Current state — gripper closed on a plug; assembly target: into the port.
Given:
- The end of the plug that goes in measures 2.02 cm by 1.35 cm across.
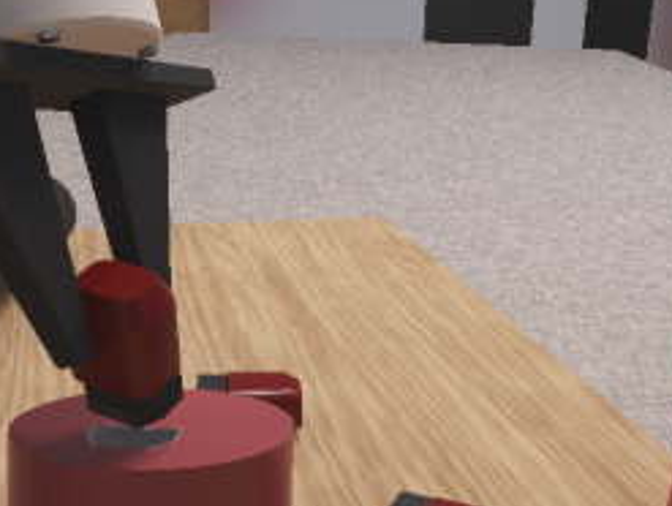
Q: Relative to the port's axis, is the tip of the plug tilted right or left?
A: Right

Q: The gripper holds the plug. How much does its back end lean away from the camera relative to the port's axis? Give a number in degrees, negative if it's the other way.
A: -25

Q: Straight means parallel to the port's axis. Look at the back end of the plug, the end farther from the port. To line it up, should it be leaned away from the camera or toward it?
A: Away

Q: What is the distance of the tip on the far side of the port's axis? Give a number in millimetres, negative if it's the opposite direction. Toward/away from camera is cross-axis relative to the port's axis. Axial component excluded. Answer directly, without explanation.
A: -1

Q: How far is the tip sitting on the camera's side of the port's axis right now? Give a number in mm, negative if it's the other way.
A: 1

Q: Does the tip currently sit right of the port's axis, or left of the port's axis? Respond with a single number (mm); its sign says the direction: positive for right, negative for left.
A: 0

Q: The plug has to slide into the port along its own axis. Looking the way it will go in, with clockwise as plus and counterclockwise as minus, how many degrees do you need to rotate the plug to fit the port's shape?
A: -23°

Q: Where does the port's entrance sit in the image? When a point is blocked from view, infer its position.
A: (131, 436)

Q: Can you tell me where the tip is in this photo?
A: (131, 403)

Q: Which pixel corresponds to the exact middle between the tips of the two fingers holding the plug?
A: (118, 353)

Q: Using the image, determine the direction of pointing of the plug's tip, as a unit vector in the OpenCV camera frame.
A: [-0.02, 0.85, 0.52]

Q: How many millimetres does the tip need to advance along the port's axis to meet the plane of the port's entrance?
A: 8 mm

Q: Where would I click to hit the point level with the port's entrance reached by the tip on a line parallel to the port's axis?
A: (130, 438)
